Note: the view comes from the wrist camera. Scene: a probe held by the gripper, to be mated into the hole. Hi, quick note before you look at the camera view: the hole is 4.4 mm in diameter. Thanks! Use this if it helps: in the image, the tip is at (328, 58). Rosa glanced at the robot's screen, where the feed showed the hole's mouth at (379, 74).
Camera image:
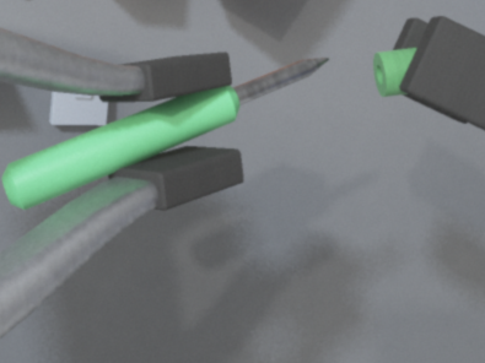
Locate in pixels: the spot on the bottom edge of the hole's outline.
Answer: (381, 84)

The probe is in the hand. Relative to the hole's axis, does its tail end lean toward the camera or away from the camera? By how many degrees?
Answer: 16 degrees toward

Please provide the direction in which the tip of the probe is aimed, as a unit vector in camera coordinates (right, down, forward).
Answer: [0.90, -0.32, 0.30]

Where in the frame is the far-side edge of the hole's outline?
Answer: (377, 74)

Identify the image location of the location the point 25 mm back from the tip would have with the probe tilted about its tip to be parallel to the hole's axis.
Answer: (217, 72)

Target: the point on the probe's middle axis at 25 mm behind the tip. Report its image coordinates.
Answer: (229, 99)

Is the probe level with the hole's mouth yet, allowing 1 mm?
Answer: No

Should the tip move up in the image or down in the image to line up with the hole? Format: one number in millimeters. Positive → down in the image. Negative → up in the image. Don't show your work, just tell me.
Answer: 4.9

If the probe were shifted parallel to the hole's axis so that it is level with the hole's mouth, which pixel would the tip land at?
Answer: (376, 52)

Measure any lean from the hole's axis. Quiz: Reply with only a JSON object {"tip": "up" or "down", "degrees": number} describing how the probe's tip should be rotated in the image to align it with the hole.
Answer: {"tip": "down", "degrees": 14}
